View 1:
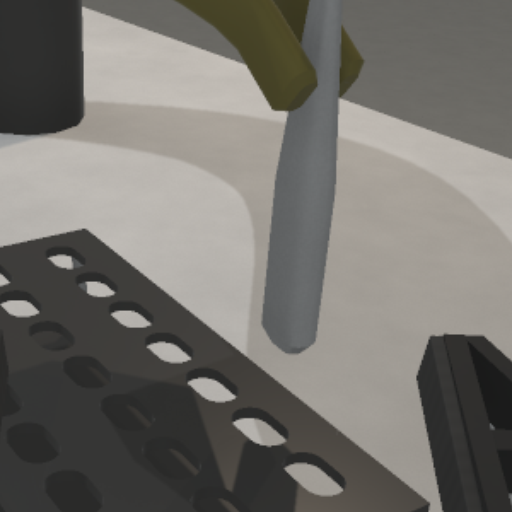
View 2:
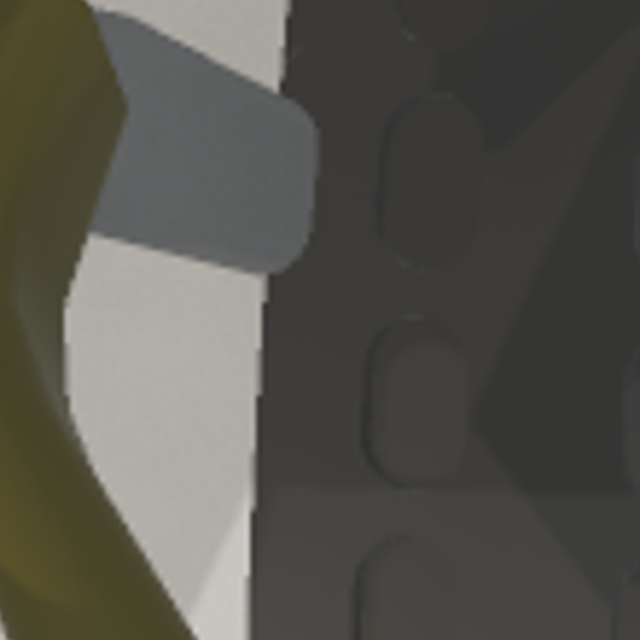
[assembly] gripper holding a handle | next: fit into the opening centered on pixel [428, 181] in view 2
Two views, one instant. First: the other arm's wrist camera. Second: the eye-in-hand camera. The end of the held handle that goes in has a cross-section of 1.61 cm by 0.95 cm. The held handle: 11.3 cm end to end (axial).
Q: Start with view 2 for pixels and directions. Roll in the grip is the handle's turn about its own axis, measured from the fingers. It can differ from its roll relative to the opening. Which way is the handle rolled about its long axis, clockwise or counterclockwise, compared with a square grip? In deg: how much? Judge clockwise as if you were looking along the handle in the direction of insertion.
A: 4° clockwise
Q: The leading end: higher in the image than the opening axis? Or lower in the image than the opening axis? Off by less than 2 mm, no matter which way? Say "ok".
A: Lower
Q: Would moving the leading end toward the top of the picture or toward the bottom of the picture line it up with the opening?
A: Up
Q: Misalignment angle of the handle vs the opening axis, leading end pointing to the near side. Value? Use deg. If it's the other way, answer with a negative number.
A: -1
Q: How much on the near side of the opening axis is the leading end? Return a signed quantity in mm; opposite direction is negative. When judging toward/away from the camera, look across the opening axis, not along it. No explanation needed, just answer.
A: -8
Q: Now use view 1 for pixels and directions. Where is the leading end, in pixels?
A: (286, 344)
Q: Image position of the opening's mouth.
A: (259, 426)
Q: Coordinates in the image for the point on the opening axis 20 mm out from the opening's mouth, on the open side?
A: (266, 359)
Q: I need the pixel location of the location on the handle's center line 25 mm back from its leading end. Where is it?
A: (296, 255)
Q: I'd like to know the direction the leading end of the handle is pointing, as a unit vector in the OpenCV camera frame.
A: [-0.04, 0.84, 0.54]
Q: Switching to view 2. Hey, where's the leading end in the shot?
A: (278, 190)
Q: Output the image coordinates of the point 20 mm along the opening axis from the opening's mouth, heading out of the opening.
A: (371, 161)
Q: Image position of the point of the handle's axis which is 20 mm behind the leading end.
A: (205, 162)
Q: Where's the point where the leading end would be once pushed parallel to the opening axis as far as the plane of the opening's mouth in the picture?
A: (343, 207)
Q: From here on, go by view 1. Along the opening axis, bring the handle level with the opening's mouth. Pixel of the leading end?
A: (279, 410)
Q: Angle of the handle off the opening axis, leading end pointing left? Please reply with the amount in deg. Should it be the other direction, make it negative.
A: 0
